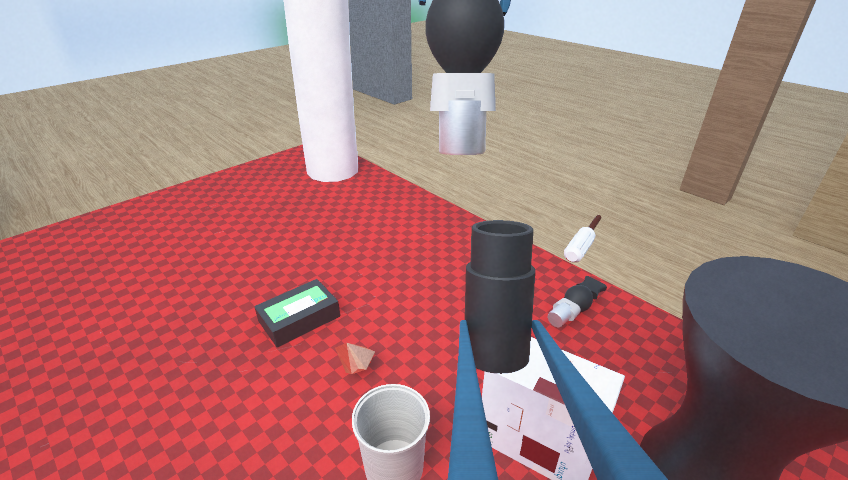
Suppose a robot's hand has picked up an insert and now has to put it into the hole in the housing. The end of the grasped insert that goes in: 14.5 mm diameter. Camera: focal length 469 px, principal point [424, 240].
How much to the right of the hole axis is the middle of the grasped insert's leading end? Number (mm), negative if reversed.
-13.7
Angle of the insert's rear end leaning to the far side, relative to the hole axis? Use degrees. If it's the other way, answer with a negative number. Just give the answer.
0
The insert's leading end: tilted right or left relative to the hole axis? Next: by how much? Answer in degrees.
0 deg
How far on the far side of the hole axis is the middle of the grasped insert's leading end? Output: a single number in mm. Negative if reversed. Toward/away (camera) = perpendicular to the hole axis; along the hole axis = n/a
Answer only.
-1.9
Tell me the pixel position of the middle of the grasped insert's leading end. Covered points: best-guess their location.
[461, 152]
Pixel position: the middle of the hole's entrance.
[502, 227]
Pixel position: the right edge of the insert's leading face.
[483, 153]
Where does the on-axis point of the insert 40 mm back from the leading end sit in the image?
[464, 13]
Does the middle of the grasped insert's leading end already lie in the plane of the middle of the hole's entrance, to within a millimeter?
No
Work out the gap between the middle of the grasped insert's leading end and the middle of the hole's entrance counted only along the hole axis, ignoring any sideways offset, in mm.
24.0 mm
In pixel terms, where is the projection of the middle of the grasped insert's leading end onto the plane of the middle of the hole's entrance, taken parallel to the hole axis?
[460, 227]
